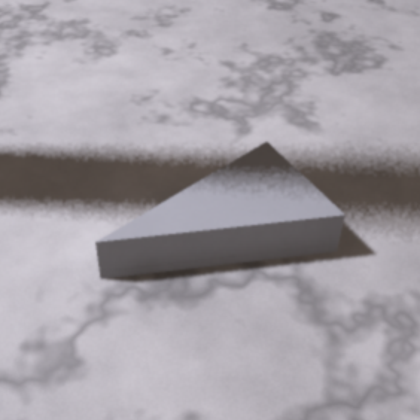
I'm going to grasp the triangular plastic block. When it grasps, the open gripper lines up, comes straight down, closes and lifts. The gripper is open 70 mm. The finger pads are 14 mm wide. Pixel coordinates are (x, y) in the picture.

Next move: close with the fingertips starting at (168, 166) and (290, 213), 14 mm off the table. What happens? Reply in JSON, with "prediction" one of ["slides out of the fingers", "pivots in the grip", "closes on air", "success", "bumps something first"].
{"prediction": "bumps something first"}
